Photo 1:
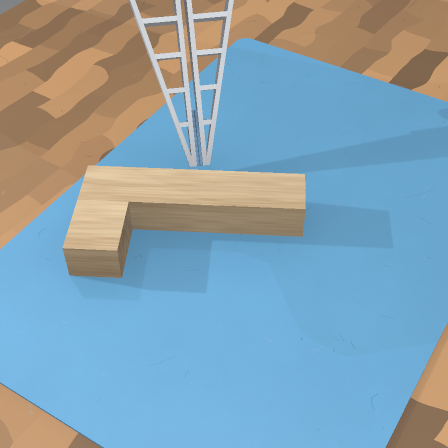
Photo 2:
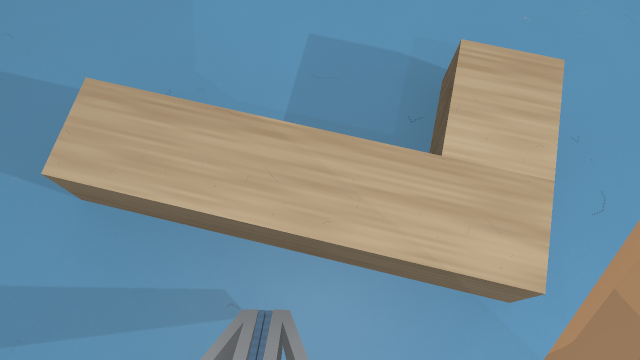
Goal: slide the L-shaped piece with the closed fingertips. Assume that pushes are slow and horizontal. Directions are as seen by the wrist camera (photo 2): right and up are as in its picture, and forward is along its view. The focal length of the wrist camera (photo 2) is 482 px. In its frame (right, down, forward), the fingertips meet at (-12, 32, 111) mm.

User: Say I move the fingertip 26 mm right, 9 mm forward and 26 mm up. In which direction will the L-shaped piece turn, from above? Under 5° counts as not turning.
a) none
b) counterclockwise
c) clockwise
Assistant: b
